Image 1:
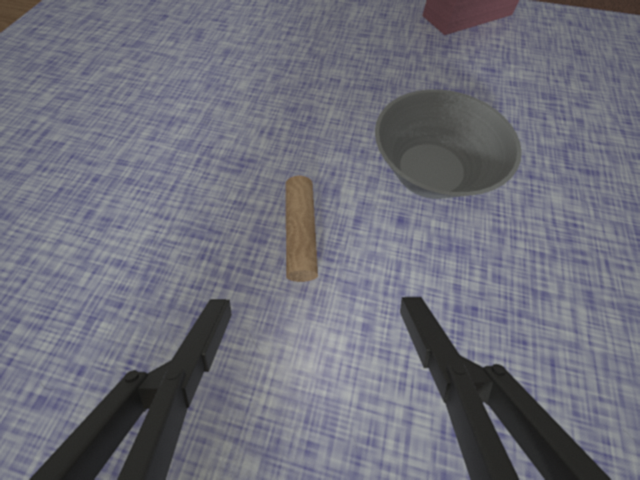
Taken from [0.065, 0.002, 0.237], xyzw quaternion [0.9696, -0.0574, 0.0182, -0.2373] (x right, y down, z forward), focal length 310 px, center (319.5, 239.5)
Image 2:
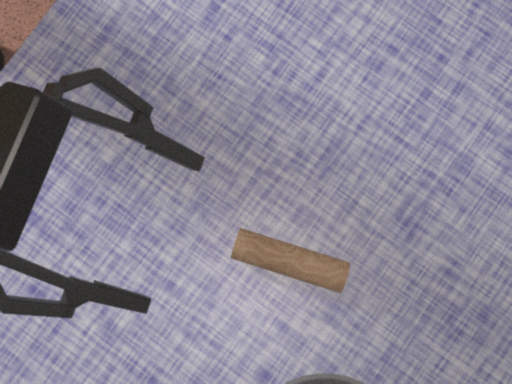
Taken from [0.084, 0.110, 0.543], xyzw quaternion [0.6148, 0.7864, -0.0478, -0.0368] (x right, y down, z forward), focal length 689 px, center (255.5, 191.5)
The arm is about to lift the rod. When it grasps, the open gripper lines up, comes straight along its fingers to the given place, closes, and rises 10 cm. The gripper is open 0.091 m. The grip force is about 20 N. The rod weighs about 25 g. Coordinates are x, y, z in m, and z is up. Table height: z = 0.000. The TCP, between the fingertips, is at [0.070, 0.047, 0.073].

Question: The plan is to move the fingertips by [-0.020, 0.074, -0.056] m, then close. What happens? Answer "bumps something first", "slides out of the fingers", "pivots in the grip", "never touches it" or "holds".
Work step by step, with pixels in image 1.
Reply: Open fingertips: [223, 238] and [337, 237]
Their height above the table: 0.016 m
Way in: clear.
The fingers overlap it by 0.019 m from their tips.
Width at the pads: 0.024 m
Once gripped, the pads press on it about 10° from head-on.
Weight: about 25 g
Center of mass: [300, 226]
The pads can hold that.
Answer: holds

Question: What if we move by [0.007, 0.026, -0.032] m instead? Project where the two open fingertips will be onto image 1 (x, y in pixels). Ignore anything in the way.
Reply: [253, 280] and [389, 278]

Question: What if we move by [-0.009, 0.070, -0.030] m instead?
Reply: [230, 225] and [356, 223]

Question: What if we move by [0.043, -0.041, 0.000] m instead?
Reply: [320, 379] and [506, 375]

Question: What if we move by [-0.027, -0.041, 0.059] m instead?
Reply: [91, 398] and [393, 392]
